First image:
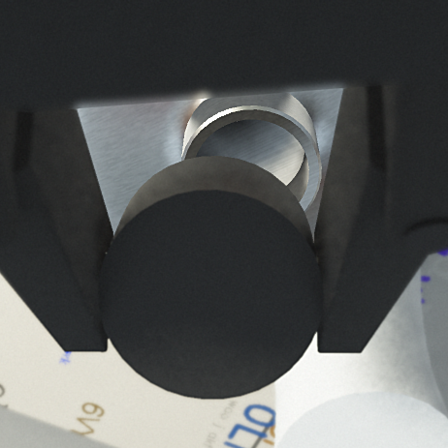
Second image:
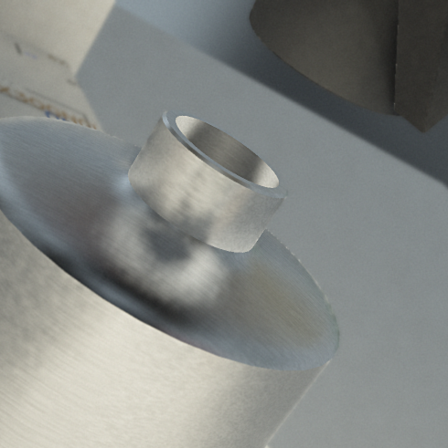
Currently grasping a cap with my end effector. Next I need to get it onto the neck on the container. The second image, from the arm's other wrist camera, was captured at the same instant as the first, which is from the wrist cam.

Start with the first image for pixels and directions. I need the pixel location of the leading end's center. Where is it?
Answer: [214, 252]
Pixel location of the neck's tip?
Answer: [250, 175]
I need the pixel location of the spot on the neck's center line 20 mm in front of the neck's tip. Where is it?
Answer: [252, 248]
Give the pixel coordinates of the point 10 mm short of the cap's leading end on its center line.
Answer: [211, 282]
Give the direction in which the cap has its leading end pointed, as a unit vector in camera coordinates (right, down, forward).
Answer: [0.03, -0.42, 0.91]
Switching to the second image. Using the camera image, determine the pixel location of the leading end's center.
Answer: [333, 63]
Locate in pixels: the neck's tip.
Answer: [228, 151]
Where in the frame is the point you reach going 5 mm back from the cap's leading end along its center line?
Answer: [353, 27]
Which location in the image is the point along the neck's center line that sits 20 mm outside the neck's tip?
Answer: [313, 17]
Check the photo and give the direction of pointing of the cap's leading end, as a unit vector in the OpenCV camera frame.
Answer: [-0.49, 0.73, 0.49]
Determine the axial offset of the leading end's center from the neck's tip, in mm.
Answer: 17.0 mm
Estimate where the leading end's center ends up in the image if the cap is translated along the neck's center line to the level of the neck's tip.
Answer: [261, 174]
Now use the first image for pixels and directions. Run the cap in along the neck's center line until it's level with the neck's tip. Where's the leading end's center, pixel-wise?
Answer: [217, 190]
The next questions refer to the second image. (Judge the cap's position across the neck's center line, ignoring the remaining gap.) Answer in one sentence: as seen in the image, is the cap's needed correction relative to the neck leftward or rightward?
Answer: Its needed correction is leftward.
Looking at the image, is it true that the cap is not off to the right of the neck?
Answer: No
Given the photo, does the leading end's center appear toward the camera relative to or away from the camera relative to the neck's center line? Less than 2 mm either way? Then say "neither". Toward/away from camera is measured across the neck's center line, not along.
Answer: neither
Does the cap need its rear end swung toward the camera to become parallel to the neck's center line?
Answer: No
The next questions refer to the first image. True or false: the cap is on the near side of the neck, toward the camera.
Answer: False
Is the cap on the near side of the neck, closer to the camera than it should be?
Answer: No
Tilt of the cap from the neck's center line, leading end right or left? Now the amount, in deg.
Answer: 0 degrees
